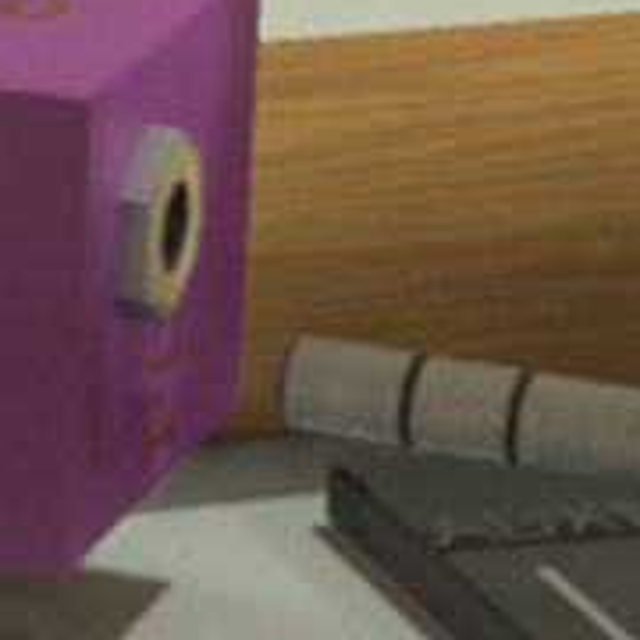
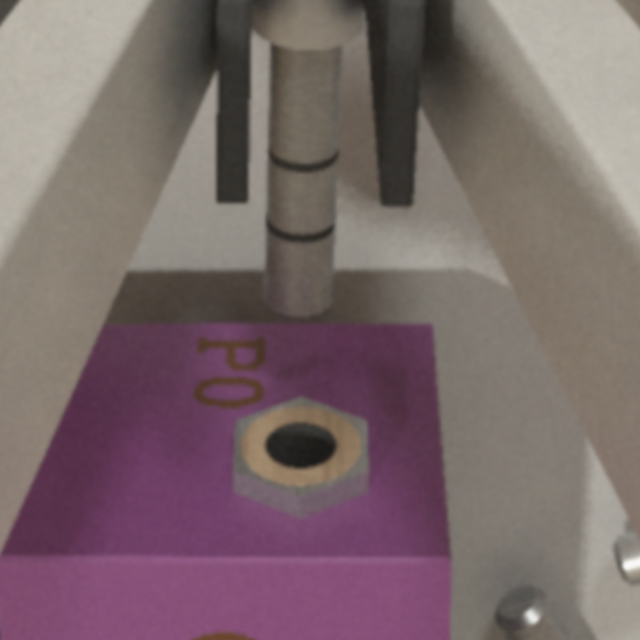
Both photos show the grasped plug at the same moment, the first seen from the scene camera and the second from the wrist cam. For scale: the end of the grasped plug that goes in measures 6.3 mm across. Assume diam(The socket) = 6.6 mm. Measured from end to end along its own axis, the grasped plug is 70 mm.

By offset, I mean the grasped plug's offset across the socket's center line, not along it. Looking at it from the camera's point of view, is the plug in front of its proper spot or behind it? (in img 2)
behind
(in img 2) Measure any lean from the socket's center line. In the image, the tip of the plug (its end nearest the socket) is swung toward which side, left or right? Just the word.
left
